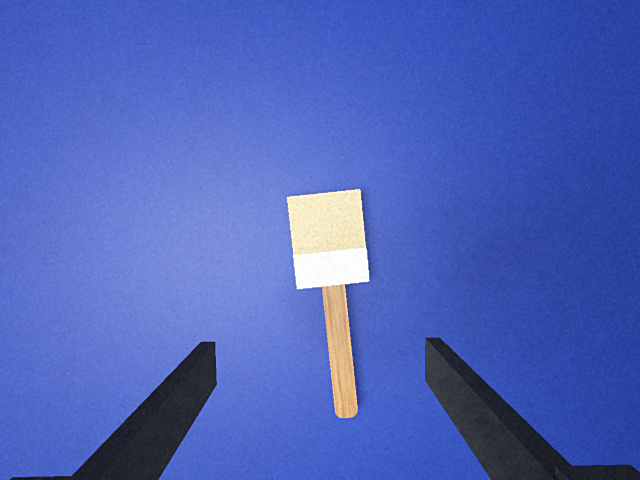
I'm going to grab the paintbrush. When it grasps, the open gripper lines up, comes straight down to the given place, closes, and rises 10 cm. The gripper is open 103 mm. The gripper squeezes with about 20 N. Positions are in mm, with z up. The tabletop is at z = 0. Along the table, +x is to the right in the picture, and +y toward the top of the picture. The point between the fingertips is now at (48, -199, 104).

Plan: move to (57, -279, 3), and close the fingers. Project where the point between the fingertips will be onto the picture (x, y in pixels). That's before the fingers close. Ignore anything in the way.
(331, 401)

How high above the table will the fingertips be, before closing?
3 mm

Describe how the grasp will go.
It's held firmly, and lifts cleanly.

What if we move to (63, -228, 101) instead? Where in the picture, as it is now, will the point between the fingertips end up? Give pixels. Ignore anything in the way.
(350, 411)

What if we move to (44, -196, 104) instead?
(313, 352)
